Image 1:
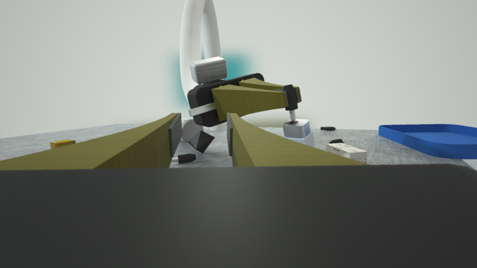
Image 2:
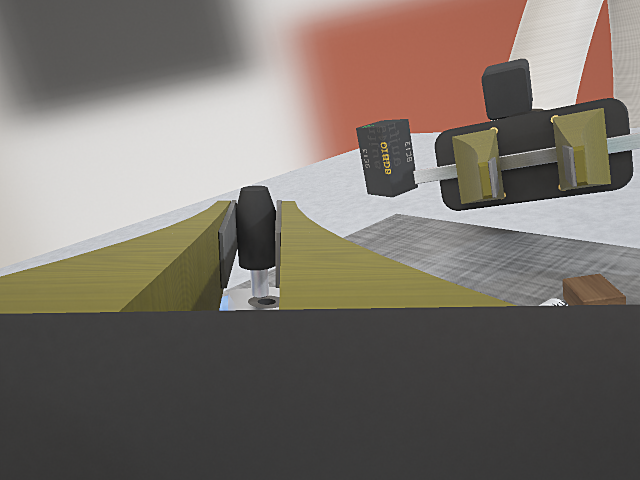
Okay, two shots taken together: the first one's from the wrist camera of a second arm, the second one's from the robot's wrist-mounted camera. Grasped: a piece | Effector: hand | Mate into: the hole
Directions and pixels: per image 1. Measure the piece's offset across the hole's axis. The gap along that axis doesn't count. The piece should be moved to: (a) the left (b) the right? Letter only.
a

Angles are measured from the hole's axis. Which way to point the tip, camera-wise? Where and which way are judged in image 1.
Away from the camera.

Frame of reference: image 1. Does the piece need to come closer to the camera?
Yes.

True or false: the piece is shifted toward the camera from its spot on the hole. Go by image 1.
False
